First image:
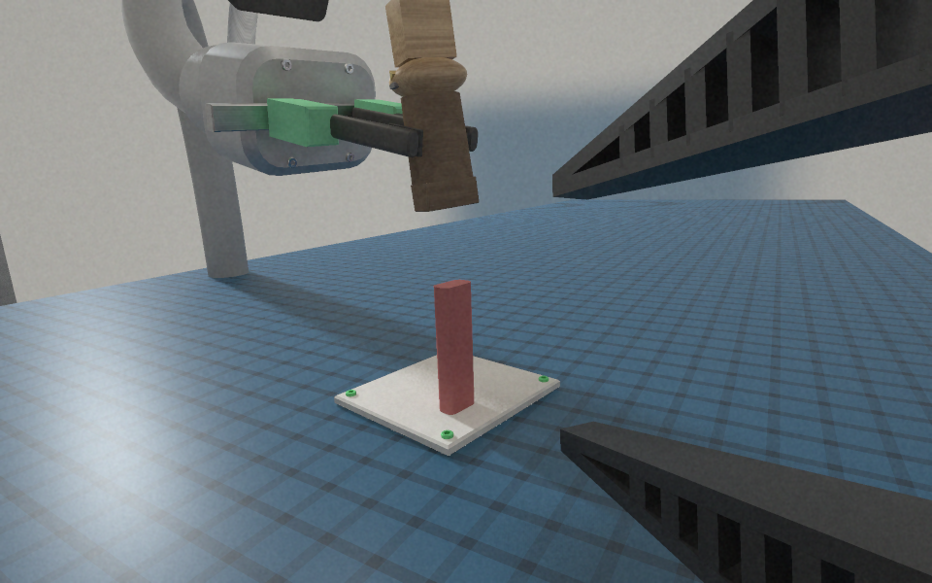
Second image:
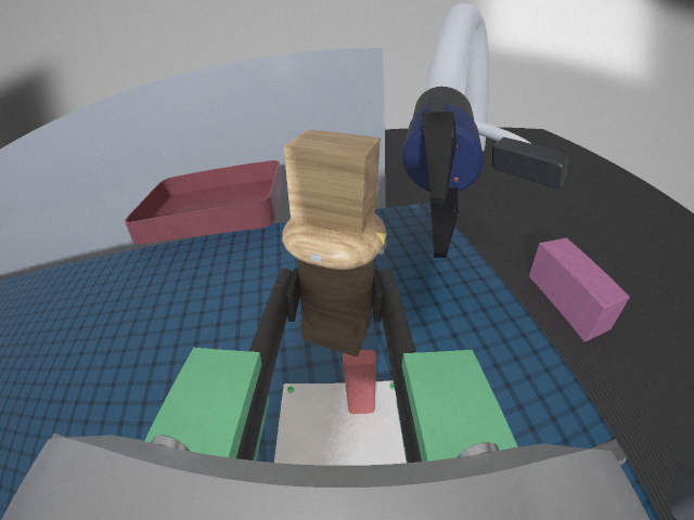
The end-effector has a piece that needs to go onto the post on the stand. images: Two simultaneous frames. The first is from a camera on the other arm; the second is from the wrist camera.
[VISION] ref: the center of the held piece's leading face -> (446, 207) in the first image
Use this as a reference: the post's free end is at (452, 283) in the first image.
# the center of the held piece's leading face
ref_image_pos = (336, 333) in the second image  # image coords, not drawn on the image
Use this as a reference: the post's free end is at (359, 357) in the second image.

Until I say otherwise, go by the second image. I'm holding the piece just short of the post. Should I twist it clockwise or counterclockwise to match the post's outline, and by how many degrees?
Counterclockwise, 20 degrees.

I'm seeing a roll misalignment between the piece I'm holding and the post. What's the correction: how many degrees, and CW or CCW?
20° CCW

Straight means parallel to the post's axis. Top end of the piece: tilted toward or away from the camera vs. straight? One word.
toward

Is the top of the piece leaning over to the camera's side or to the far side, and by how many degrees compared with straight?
To the camera's side, 5 degrees.

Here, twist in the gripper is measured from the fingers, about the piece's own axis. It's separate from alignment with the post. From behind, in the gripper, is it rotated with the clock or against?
with

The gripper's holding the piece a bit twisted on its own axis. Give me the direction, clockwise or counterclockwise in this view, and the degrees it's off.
Clockwise, 20°

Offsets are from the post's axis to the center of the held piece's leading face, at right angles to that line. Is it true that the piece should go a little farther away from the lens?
Yes

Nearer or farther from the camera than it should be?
nearer

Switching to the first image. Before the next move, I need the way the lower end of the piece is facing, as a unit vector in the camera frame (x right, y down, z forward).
[0.14, 0.96, 0.23]

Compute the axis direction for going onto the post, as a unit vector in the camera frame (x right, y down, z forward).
[0.03, 0.97, 0.23]

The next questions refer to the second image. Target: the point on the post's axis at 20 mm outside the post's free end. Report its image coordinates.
(357, 330)

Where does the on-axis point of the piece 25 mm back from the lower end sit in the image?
(335, 290)

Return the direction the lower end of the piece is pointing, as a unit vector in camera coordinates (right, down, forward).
[-0.01, 0.76, 0.65]

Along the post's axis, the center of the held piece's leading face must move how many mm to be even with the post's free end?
29.2 mm

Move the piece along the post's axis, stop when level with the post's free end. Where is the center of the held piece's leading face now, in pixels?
(341, 374)

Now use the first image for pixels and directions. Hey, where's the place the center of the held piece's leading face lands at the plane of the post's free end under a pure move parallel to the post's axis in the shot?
(449, 277)

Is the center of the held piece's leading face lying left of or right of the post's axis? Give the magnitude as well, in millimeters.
1.0 mm left

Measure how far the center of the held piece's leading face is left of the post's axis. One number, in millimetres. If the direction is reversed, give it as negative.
1.0
